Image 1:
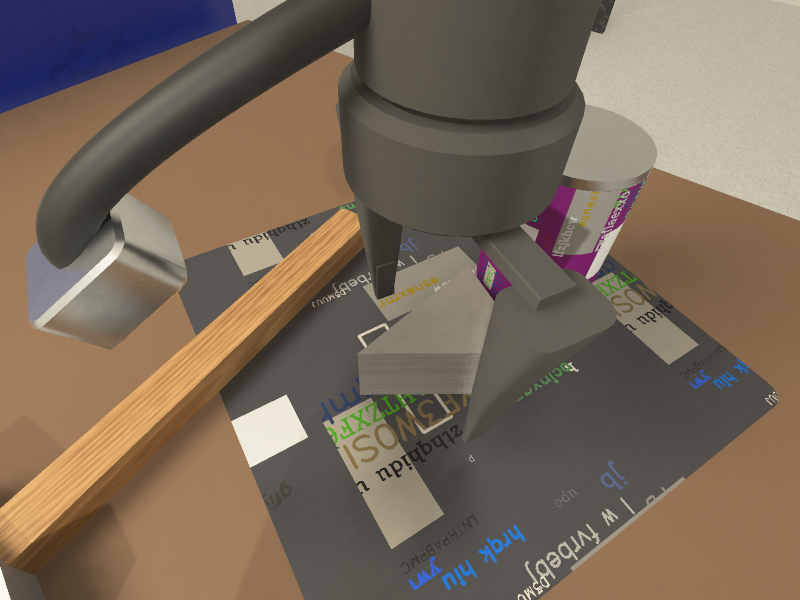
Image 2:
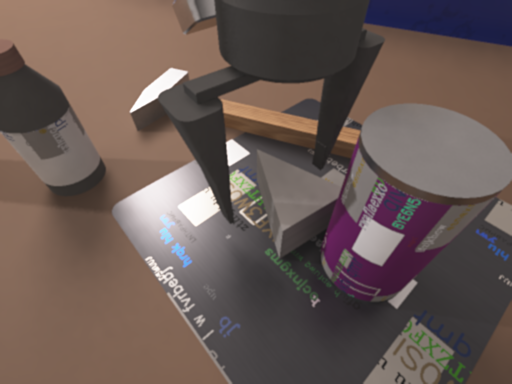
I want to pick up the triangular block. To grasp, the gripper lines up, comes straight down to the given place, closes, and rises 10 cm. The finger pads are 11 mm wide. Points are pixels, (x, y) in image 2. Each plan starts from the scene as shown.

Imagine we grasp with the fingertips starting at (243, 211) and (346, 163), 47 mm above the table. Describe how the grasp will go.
The fingers miss it, and close on air.

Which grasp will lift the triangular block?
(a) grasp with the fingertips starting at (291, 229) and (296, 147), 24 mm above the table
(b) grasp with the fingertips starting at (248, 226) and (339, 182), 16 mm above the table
(b)

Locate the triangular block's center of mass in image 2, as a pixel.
(292, 203)

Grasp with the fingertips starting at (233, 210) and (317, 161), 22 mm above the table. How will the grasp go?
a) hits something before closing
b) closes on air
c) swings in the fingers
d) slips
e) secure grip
e

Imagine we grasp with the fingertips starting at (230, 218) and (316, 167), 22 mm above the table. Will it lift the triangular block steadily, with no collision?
Yes.

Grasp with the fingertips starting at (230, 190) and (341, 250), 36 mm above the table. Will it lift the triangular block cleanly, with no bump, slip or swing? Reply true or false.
false
